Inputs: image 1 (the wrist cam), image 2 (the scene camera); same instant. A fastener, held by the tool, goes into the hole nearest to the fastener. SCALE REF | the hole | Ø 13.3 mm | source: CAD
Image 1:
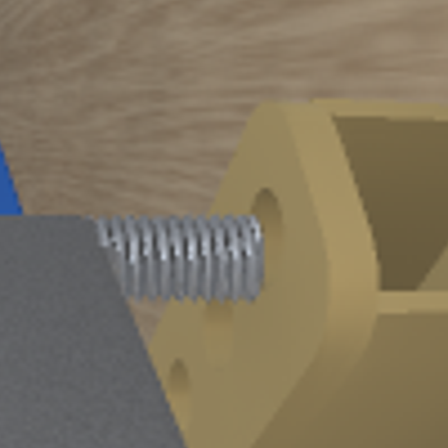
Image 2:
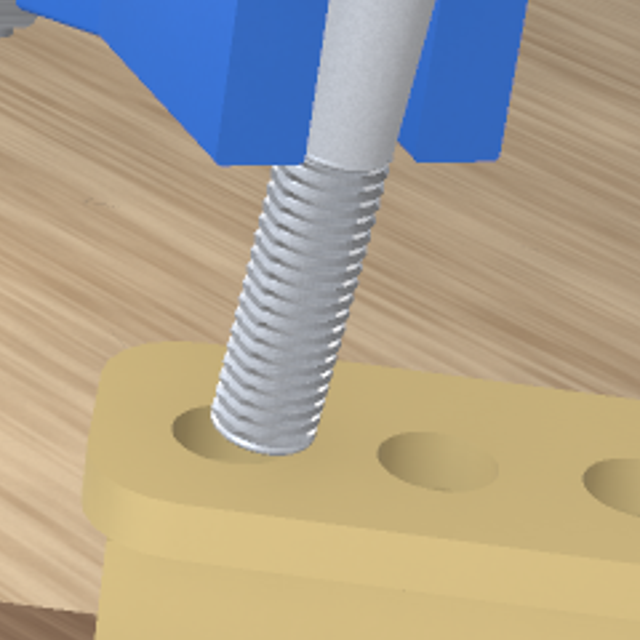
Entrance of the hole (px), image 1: [264, 238]
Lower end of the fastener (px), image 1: [254, 258]
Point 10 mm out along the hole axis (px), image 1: [195, 237]
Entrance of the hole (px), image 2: [232, 434]
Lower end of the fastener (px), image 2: [262, 427]
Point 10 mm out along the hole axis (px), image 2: [243, 352]
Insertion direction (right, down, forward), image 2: [-0.11, 0.90, 0.43]
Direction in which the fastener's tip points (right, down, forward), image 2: [-0.21, 0.85, 0.48]
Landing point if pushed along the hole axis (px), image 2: [261, 433]
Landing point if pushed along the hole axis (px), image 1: [259, 258]
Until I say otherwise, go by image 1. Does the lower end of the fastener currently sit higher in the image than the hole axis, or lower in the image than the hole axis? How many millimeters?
2.6 mm lower
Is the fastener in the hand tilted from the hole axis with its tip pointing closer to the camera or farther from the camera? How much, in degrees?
7 degrees closer
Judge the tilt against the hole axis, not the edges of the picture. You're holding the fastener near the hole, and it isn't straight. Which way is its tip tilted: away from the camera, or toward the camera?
toward
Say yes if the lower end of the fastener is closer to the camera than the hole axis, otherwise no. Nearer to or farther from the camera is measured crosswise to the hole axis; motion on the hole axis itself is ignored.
No
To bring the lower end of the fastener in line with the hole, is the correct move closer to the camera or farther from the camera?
Closer
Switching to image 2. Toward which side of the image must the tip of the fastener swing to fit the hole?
Right
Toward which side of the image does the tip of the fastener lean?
Left
